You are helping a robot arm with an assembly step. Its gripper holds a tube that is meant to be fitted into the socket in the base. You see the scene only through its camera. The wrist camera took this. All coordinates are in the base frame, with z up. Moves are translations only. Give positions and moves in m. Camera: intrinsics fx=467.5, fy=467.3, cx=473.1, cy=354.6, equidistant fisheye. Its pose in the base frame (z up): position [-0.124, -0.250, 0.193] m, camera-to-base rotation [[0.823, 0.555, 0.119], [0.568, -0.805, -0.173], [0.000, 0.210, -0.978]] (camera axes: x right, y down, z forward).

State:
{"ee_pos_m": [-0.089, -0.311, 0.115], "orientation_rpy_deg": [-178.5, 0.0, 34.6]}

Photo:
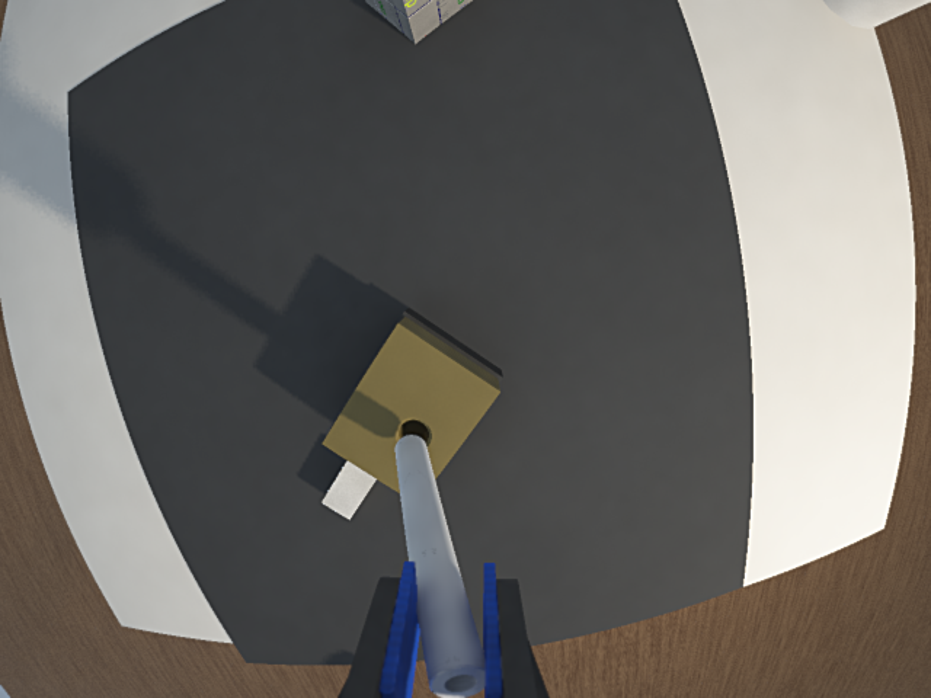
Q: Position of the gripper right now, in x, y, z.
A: [-0.089, -0.311, 0.115]
